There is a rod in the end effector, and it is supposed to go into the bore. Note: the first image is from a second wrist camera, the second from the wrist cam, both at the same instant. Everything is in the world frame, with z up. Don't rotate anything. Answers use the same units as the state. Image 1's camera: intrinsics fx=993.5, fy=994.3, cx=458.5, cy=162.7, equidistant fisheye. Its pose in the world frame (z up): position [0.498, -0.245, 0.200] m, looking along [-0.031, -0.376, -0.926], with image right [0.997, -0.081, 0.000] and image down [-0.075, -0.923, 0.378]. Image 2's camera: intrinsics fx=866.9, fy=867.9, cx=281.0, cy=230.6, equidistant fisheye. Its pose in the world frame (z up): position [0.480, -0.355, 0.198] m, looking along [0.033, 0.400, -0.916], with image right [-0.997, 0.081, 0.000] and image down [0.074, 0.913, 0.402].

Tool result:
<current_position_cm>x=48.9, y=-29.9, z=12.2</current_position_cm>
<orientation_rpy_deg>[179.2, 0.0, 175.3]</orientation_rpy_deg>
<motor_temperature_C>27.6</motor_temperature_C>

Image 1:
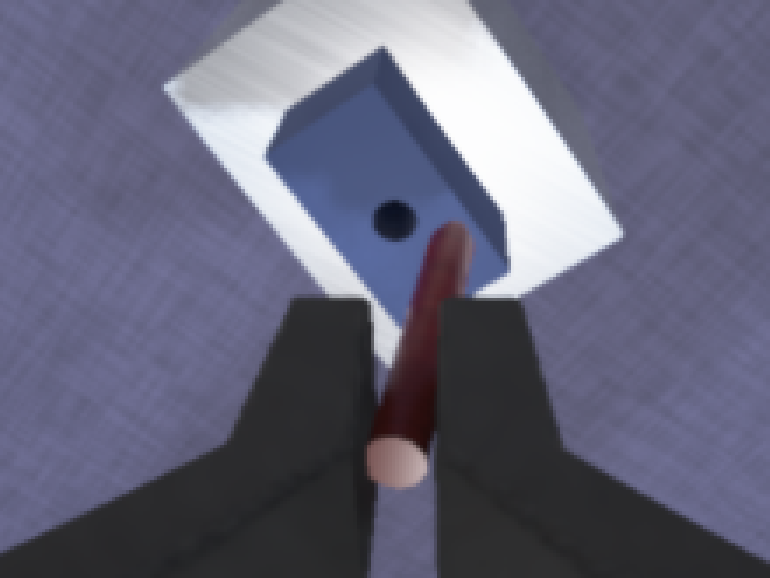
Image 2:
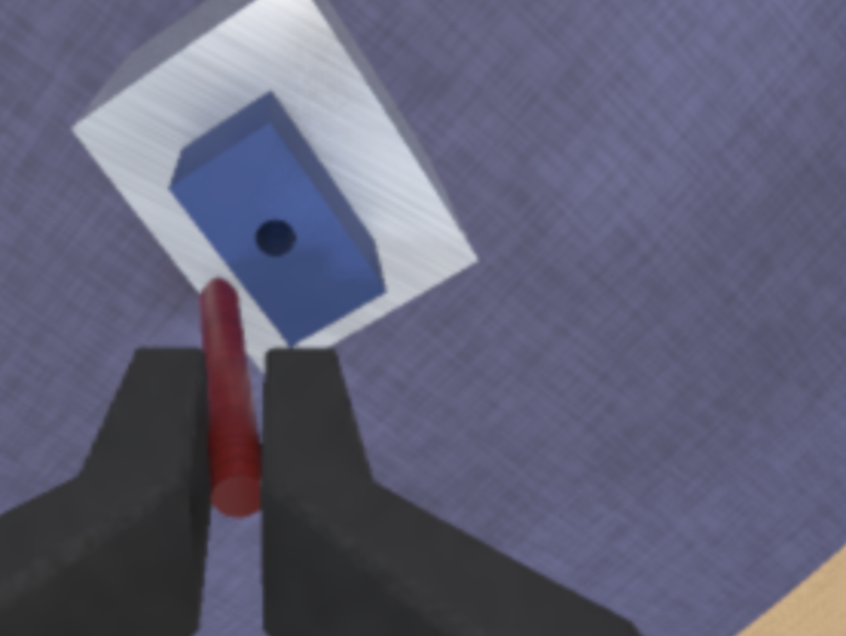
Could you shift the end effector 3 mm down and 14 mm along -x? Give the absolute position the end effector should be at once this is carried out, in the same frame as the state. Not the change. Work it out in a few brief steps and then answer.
Now at x=48.9, y=-29.9, z=12.2
Move by x=-1.4, y=0.0, z=-0.3
x: 48.9 - 1.4 = 47.5
y: -29.9 + 0.0 = -29.9
z: 12.2 - 0.3 = 11.9
=> x=47.5, y=-29.9, z=11.9
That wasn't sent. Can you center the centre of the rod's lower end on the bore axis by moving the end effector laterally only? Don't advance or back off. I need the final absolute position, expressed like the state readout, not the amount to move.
x=48.1, y=-30.2, z=12.2
